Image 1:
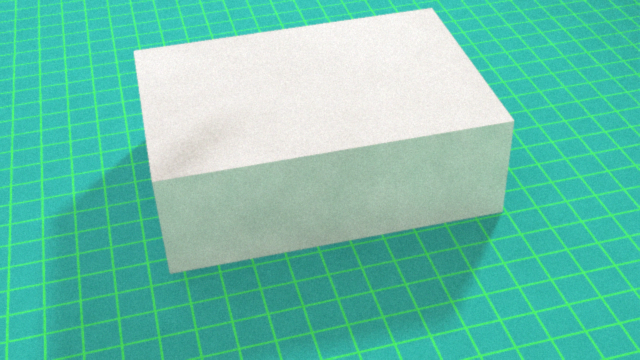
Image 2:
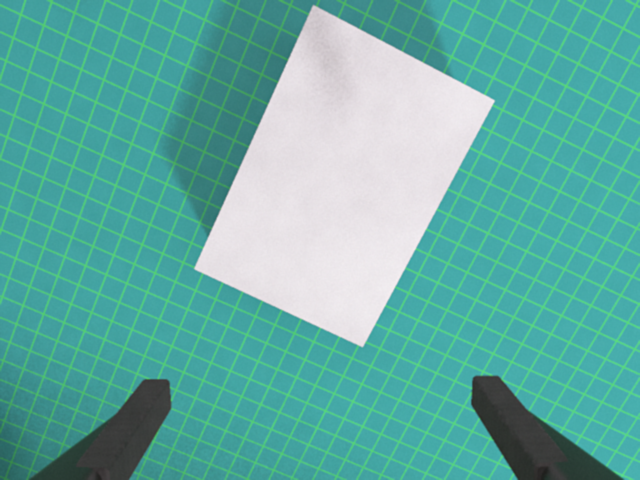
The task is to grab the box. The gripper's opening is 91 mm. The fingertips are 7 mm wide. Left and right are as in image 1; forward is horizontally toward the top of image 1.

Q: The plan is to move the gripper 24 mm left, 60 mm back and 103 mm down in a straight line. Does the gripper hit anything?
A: Yes
